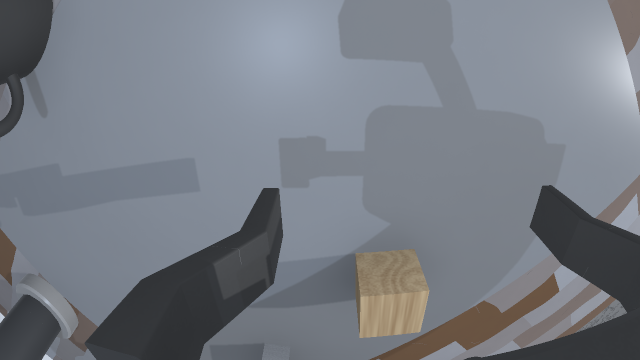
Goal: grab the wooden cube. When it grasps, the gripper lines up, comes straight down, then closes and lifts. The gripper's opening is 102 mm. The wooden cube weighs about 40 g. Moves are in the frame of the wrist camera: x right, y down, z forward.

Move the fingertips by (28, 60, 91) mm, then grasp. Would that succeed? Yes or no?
Yes
